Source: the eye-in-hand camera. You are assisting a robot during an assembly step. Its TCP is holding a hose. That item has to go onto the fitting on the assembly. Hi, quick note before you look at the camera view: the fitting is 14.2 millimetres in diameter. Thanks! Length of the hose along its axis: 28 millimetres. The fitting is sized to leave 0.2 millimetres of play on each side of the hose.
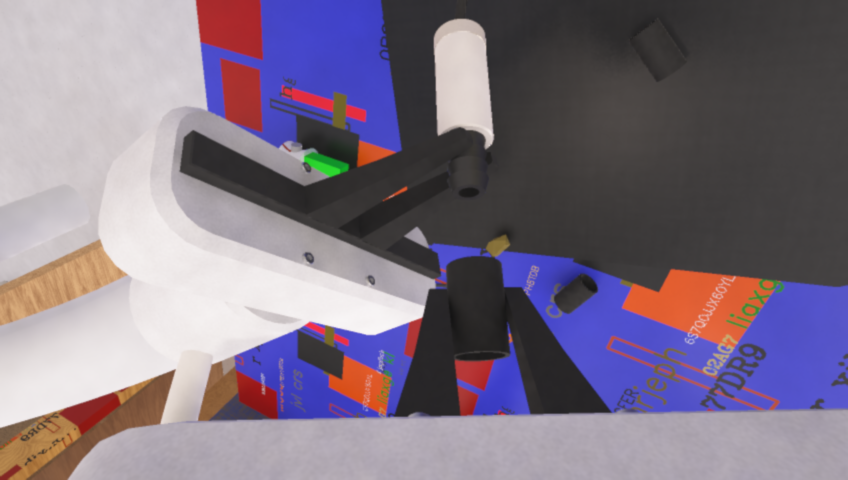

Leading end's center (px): x=473, y=265
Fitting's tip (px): x=468, y=192
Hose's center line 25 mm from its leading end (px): x=479, y=346
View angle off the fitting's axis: 62°
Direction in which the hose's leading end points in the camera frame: [-0.03, -0.92, 0.39]
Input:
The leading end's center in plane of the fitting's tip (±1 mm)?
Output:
No
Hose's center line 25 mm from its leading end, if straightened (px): x=478, y=346
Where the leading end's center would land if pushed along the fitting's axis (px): x=468, y=189
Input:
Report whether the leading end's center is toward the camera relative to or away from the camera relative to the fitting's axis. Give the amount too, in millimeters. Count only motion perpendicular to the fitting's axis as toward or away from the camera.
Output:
Toward, 2 mm
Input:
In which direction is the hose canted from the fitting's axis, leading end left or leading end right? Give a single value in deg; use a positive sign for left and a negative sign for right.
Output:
+1
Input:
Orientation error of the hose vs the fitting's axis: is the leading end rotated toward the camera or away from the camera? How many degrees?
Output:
0°
